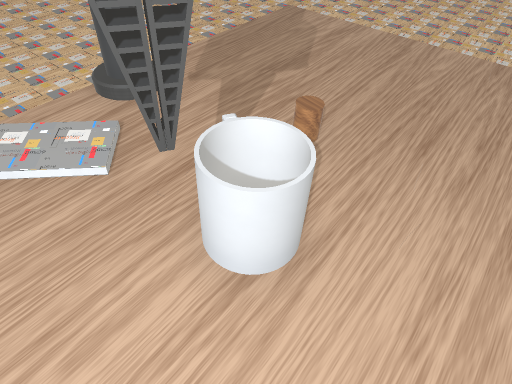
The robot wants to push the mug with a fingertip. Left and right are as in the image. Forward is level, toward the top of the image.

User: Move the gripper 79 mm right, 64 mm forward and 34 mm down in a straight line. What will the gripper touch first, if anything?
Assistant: The mug
